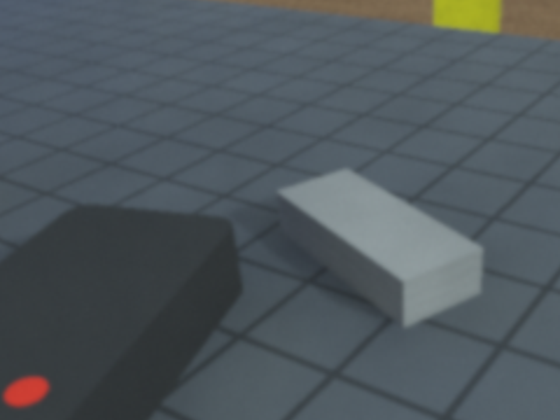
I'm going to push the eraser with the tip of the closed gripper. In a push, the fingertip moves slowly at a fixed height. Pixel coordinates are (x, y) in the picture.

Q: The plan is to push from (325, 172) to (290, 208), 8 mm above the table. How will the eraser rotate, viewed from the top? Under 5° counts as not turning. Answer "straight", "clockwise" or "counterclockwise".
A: counterclockwise
